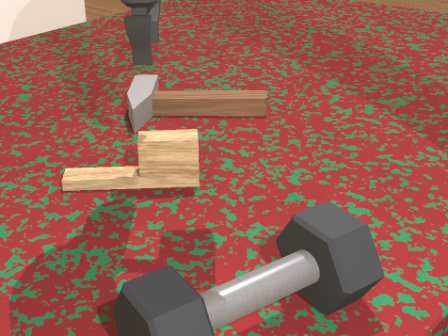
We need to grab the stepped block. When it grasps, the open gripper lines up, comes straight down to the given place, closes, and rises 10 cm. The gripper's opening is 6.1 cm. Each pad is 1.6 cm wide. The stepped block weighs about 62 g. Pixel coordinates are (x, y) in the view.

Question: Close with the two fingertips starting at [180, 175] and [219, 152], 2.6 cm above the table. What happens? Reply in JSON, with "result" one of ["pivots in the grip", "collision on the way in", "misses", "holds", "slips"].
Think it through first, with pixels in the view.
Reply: Way in: clear.
The fingers overlap it by 2.6 cm from their tips.
They meet a corner or a slope.
That's too steep for friction to hold.
Answer: {"result": "slips"}
